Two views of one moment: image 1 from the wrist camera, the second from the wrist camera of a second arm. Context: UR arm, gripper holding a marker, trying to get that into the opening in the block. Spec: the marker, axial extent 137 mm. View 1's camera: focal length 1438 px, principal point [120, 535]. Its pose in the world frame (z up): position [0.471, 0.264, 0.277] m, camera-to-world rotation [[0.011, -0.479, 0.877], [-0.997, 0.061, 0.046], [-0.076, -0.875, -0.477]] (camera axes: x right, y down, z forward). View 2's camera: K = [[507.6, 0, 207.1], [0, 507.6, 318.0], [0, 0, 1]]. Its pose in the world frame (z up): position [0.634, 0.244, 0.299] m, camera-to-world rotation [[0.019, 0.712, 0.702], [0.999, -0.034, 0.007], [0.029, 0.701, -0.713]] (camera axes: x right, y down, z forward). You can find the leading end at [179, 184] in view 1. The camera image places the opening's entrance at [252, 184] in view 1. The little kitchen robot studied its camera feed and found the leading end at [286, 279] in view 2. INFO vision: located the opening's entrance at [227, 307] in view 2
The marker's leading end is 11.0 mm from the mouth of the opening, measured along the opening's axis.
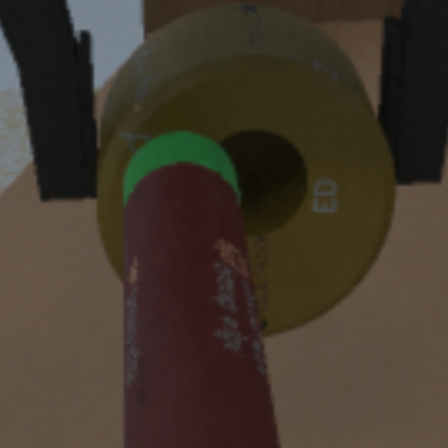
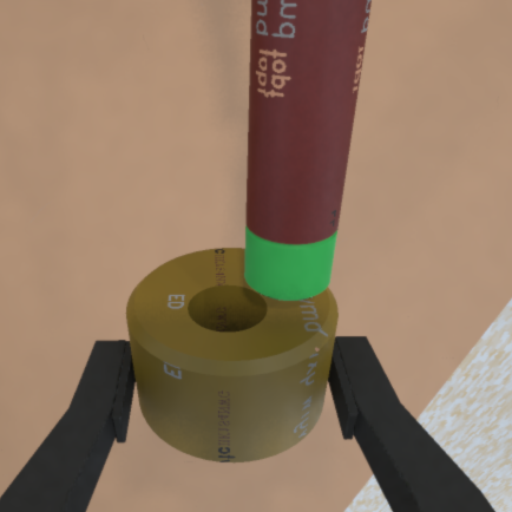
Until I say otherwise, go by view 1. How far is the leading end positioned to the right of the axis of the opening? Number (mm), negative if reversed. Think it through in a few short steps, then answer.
Leading end at [179, 184], opening at [252, 184]
Gap along the axis ≈ 11.0 mm
Pushed straight in, it lands at [177, 159]
Its miss has a component of 71.1 px left
Scale that way ≈ 5.85 px/mm
Offset = 71.1 / 5.85 = 12.2 mm
Final answer: -12.2
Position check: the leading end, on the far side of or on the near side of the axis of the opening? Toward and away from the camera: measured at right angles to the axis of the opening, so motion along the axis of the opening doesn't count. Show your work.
View 1: leading end at [179, 184], opening at [252, 184]
View 2: leading end at [286, 279], opening at [227, 307]
Let g be the gap along the axis, d the offset away from view 1's camera, and s the offset to the right in view 1
s ≈ -12.2 mm
In view 1 it looks -2.4 mm out along the axis: 0.39 g + 0.92 d + 0.06 s = -2.4
In view 2 it looks 6.2 mm out along the axis: 0.81 g + 0.58 d - 0.09 s = 6.2
Solving: g = 10.9 mm, d = -6.4 mm
Final answer: Near side
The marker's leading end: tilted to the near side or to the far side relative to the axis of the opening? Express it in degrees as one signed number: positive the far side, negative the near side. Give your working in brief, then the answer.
Leading end at [179, 184]
50 mm back along its center line: [191, 328]
If it were straight, that would be at [191, 328]
The difference has a component of 0.0 px to the far side
At about 6.59 px/mm, that's 0.0 / 6.59 = 0.0 mm
Its rear end leans asin(0.0 / 50) = 0° that way
Final answer: 0
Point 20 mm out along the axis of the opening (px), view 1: [261, 232]
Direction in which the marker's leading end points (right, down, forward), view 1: [0.00, -0.58, 0.81]
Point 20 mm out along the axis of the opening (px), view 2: [227, 232]
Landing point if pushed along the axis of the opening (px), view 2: [283, 318]
